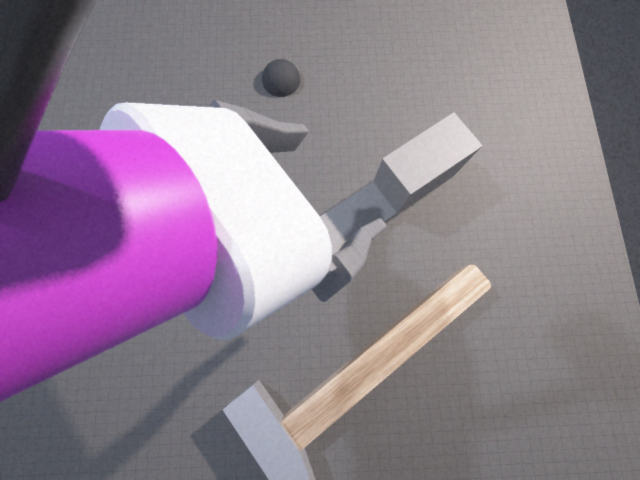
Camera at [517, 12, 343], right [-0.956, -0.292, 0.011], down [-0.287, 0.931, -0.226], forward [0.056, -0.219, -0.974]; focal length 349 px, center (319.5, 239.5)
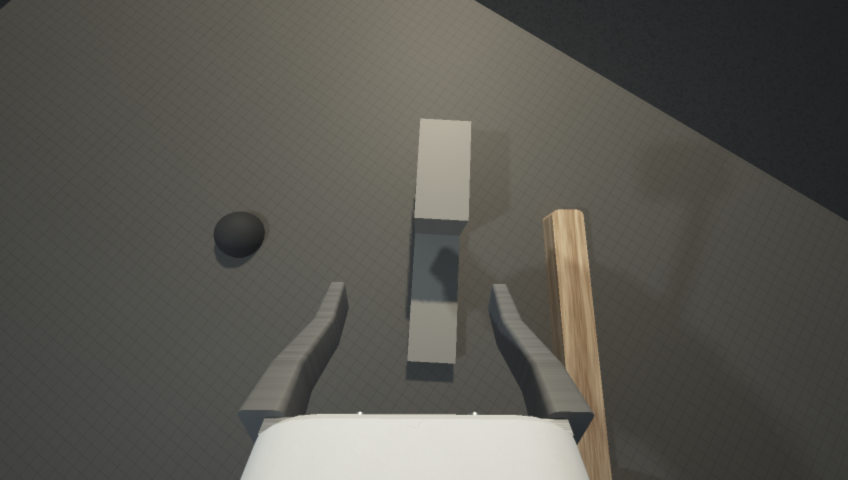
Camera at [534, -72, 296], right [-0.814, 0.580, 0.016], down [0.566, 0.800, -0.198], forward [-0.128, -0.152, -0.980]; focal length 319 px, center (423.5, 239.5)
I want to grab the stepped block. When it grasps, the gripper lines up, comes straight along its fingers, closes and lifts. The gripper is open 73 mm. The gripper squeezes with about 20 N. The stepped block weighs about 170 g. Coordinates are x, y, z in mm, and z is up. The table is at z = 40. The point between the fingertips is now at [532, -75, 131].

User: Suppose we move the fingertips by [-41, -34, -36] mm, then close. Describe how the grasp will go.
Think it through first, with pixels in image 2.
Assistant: Open fingertips: [384, 217] and [496, 219]
Their height above the table: 55 mm
Way in: clear.
The fingers overlap it by 4 mm from their tips.
Width at the pads: 34 mm
Once gripped, the pads press on it head-on.
Weight: about 170 g
Center of mass: [439, 210]
The pads can hold that.
Answer: It's held firmly, and lifts cleanly.

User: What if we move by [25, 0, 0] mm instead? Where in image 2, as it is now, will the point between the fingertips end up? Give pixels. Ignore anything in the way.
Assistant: [378, 325]

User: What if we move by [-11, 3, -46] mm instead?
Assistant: [435, 292]
